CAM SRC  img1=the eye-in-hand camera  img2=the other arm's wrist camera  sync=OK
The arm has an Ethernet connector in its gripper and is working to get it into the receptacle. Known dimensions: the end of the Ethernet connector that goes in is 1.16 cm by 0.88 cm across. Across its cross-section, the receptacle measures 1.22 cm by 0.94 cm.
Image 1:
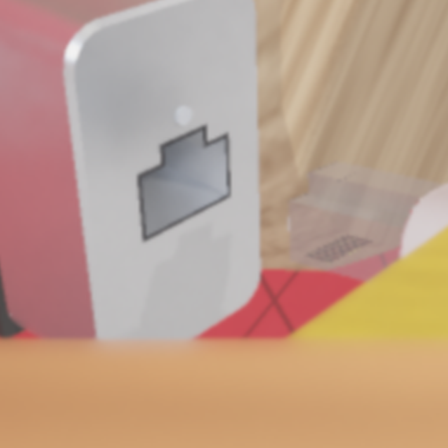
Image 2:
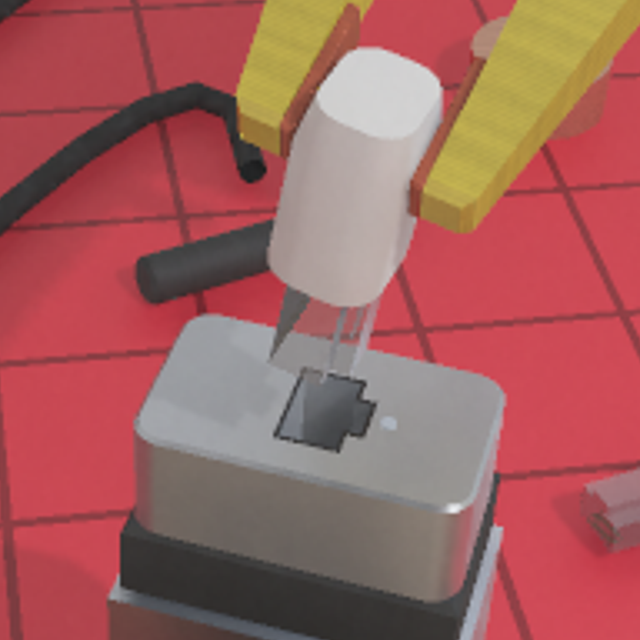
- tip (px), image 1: (321, 215)
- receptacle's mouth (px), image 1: (186, 186)
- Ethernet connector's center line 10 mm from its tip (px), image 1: (400, 234)
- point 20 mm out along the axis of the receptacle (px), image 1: (328, 252)
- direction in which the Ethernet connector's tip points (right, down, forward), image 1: [-0.87, -0.22, 0.44]
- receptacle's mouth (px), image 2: (320, 409)
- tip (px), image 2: (314, 345)
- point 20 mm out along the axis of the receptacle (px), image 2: (330, 283)
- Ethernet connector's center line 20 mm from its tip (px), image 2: (346, 221)
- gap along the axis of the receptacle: 14.7 mm
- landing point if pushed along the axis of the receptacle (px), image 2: (307, 437)
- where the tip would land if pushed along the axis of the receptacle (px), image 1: (220, 170)

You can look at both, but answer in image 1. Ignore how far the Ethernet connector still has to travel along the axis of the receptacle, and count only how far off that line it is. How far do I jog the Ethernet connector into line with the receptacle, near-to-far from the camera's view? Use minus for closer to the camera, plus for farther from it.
-4.2 mm

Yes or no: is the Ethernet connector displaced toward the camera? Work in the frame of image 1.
No

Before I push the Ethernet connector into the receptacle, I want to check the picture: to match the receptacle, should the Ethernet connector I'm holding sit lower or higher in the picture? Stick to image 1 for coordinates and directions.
lower

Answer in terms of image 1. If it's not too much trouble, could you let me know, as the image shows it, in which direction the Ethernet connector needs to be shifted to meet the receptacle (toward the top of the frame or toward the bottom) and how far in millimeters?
Toward the bottom of the frame, 3.2 mm

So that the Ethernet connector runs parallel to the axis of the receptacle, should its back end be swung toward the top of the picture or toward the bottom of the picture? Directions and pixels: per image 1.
down

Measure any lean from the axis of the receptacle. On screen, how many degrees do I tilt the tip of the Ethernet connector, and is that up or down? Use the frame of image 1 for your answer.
8°, up

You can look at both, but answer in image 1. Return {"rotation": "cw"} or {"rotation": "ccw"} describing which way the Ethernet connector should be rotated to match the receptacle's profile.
{"rotation": "ccw"}
